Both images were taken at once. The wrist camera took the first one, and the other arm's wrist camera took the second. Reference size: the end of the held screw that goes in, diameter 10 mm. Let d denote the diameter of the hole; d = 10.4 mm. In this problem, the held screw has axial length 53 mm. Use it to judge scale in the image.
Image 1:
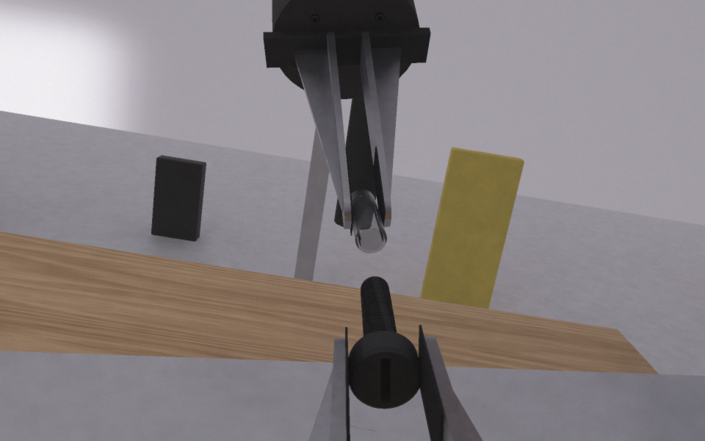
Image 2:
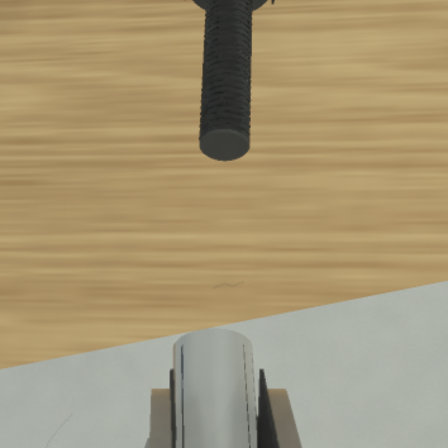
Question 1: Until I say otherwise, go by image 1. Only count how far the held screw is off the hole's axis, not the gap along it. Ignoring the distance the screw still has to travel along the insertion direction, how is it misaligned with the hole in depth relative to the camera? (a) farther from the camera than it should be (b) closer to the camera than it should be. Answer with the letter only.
b

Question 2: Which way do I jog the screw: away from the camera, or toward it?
away

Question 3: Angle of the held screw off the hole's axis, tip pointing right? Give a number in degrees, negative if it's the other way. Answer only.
3

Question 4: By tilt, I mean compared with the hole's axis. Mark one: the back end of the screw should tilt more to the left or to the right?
right

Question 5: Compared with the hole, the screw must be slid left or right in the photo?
Right

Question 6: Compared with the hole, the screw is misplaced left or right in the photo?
Left

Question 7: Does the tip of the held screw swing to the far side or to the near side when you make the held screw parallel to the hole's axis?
Near side

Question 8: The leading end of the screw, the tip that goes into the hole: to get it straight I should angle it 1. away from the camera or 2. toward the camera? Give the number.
2
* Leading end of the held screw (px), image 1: (374, 288)
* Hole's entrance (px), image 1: (371, 239)
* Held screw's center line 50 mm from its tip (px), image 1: (384, 374)
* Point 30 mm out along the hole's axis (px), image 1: (380, 274)
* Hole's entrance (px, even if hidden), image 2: (212, 349)
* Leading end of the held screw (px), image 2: (224, 146)
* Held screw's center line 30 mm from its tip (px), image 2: (228, 32)
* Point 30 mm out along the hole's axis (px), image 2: (207, 205)
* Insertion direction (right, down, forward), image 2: [0.00, 0.76, -0.65]
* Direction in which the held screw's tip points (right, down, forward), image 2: [-0.06, 0.81, -0.59]
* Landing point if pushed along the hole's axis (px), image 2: (235, 343)
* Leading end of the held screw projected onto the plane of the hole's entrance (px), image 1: (362, 235)
